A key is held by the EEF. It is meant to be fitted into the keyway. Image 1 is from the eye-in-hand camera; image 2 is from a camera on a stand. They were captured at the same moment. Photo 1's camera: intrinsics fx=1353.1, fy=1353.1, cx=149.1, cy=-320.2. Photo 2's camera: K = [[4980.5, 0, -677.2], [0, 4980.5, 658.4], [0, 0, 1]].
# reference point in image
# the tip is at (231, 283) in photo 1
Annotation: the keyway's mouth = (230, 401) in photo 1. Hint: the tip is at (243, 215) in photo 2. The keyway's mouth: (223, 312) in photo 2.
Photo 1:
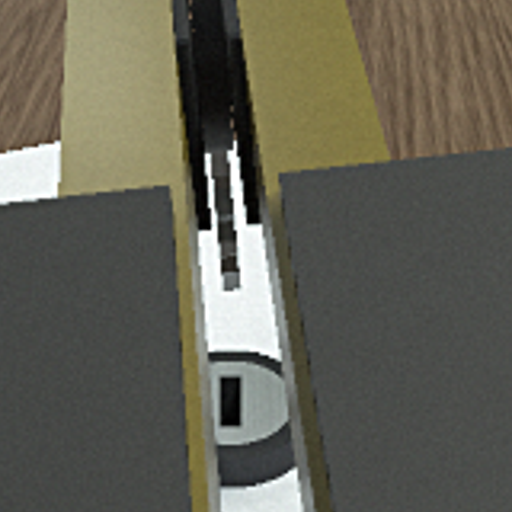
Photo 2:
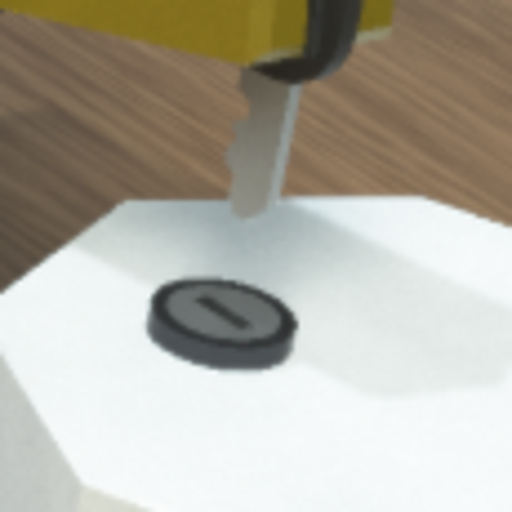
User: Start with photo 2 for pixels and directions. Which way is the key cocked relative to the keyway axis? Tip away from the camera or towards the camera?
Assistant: towards
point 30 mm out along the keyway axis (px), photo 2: (269, 94)
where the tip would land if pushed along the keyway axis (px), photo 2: (222, 315)
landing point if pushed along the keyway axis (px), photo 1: (236, 398)
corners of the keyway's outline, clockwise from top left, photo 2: (192, 299), (207, 295), (254, 326), (239, 330)
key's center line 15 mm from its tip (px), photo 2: (266, 101)
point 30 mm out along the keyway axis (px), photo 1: (220, 150)
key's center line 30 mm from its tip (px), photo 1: (207, 34)
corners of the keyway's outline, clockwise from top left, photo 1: (219, 376), (241, 376), (241, 427), (218, 427)
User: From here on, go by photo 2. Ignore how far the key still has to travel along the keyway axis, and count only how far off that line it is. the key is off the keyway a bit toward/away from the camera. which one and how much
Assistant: toward, 0.8 mm
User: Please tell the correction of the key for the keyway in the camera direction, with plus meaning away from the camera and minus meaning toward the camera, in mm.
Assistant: +0.8 mm
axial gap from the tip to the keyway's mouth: 13.9 mm
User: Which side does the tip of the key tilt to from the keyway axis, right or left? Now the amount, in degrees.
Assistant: right, 1°
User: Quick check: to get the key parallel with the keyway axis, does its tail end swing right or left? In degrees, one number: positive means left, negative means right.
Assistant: -1
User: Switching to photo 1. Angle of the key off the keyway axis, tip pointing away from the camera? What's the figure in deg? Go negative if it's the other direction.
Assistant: 3
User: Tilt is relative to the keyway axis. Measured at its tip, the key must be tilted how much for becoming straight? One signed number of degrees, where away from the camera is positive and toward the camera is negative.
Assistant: -3°
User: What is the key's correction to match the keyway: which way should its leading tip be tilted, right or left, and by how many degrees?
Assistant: Left, 3 degrees
